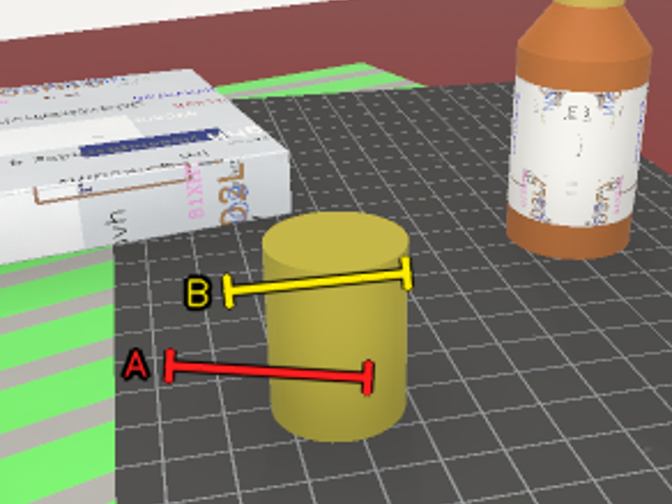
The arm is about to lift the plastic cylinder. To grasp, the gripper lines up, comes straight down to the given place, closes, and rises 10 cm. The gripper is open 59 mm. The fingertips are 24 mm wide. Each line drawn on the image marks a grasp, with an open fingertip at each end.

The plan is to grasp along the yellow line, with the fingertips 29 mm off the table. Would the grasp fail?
Yes
